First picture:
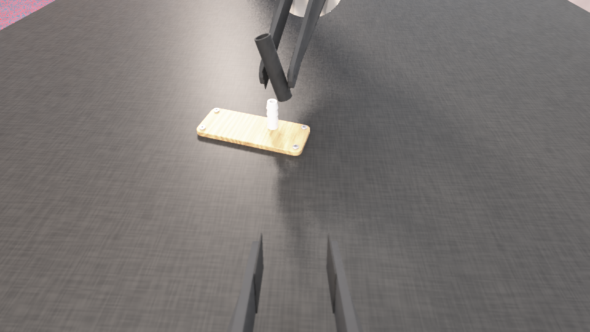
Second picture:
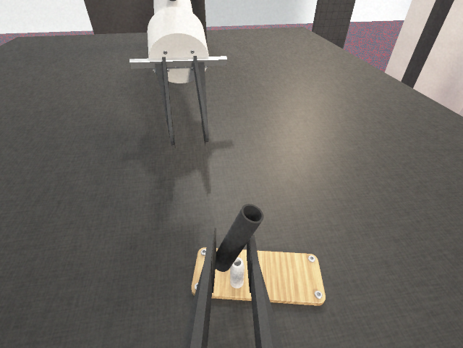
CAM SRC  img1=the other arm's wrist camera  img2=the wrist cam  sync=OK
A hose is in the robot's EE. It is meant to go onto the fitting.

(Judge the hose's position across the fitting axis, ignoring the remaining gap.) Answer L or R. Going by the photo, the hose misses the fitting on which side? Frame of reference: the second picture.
L
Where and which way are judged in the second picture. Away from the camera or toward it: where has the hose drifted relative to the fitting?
Toward it
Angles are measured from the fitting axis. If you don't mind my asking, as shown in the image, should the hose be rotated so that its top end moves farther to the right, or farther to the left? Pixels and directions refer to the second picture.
Its top end should move 20° farther to the left.
